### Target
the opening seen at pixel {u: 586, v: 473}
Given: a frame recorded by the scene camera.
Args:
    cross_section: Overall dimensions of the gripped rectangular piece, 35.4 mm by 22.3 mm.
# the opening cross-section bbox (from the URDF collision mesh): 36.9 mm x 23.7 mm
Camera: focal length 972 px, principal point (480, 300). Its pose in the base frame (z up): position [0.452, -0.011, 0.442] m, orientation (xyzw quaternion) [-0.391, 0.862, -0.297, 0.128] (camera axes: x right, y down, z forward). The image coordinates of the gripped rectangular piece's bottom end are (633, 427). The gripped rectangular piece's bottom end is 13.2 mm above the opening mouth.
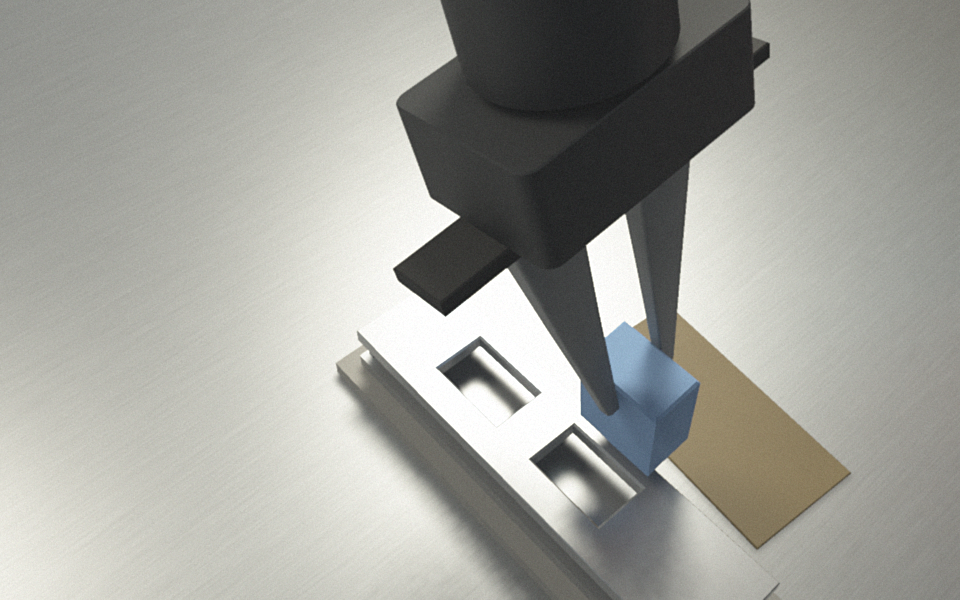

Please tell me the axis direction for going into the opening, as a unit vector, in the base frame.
[0.00, 0.00, -1.00]
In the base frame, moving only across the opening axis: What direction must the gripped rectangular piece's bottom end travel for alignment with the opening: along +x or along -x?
+x
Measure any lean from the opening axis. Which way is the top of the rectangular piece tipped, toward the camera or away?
toward
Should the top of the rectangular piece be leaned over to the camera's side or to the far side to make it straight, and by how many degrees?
To the far side, 6 degrees.
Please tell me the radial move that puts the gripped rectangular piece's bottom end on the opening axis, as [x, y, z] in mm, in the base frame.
[2.1, 21.7, 0.0]
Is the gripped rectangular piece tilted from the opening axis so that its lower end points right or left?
right
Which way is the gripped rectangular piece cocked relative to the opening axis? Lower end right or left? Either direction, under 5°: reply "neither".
neither
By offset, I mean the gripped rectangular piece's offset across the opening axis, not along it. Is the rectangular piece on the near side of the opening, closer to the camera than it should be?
No
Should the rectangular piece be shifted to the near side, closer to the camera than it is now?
Yes
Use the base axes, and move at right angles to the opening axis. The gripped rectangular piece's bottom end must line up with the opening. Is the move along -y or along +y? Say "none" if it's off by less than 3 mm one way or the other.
+y
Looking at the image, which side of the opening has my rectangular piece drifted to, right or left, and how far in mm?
Right, 13.3 mm
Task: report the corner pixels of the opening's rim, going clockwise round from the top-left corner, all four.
(531, 459), (574, 424), (642, 487), (598, 525)
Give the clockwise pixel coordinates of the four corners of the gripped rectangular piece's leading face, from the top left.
(583, 416), (619, 384), (683, 439), (647, 473)
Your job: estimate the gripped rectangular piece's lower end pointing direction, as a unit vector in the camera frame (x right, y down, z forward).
[0.08, 0.54, 0.84]
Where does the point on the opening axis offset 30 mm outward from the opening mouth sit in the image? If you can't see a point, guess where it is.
(594, 434)
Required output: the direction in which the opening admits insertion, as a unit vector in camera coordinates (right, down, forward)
[-0.01, 0.61, 0.79]
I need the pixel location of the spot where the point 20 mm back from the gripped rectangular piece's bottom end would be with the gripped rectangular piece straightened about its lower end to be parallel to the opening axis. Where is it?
(640, 400)
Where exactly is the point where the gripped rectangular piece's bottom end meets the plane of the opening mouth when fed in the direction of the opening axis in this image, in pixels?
(628, 444)
